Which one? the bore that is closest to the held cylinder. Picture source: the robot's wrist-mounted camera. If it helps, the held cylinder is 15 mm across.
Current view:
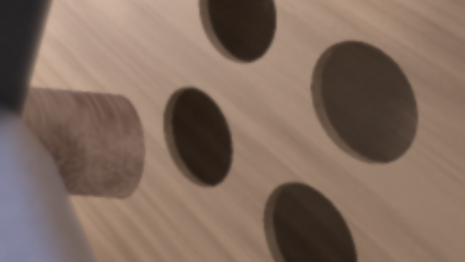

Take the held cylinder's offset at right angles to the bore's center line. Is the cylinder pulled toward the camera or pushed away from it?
pushed

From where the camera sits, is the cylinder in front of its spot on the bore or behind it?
behind

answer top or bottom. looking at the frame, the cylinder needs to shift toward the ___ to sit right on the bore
top

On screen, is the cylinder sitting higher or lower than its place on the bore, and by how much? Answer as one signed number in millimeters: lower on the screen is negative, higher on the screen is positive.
-3.2 mm

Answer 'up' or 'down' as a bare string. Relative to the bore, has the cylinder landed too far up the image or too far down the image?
down

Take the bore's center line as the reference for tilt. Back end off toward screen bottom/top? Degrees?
Toward screen top, 9°

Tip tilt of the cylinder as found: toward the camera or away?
As found, the tip is tilted 6° toward the camera.

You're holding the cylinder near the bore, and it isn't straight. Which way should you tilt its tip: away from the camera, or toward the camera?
away

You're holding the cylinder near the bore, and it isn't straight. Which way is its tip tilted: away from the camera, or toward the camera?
toward
